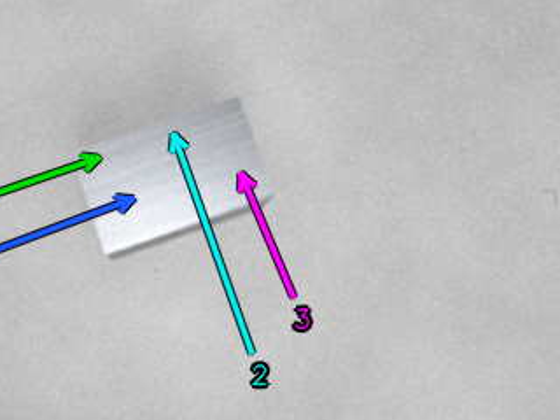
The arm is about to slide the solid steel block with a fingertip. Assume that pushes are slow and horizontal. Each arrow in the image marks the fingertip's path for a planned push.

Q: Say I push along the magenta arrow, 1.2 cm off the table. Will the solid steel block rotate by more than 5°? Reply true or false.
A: true
